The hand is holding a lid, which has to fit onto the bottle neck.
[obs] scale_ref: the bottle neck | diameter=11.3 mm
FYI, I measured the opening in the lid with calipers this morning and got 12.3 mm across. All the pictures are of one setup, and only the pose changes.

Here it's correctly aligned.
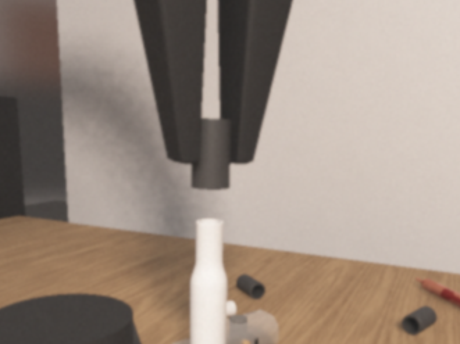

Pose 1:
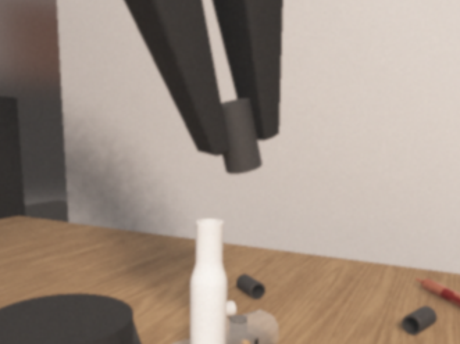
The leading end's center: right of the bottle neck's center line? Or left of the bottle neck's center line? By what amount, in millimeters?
right, 14.1 mm
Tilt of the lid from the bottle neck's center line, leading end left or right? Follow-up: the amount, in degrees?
right, 14°
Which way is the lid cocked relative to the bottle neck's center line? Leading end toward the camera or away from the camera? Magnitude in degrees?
away, 11°
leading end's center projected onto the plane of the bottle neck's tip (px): x=242, y=218
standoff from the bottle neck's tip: 22.2 mm
